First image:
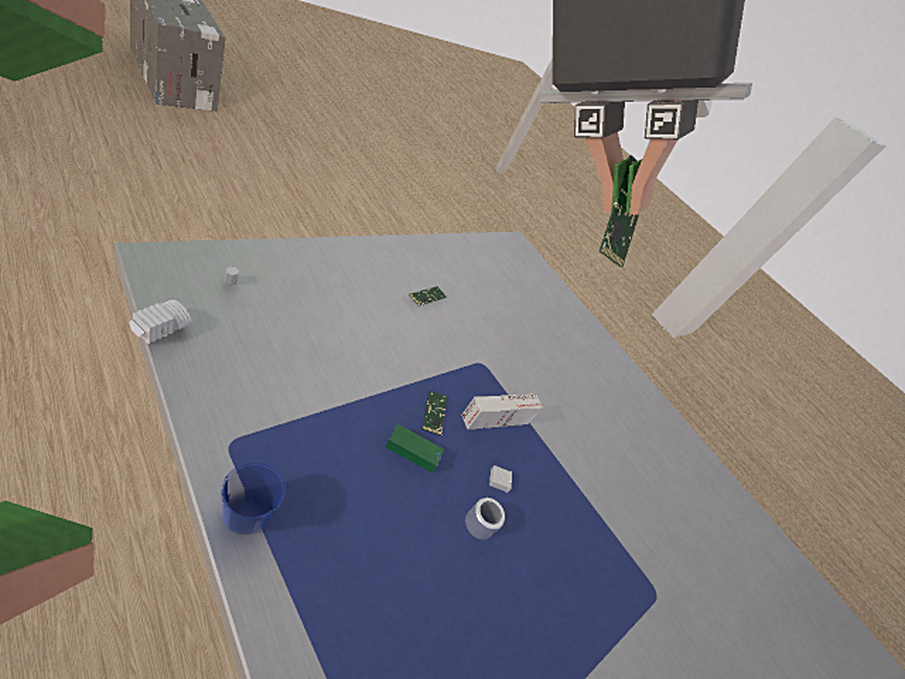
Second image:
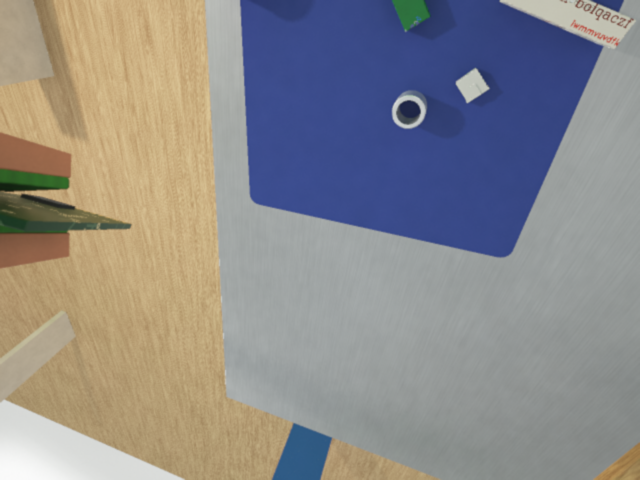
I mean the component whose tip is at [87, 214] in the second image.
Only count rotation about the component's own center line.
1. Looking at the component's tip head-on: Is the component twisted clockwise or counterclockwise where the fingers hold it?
counterclockwise
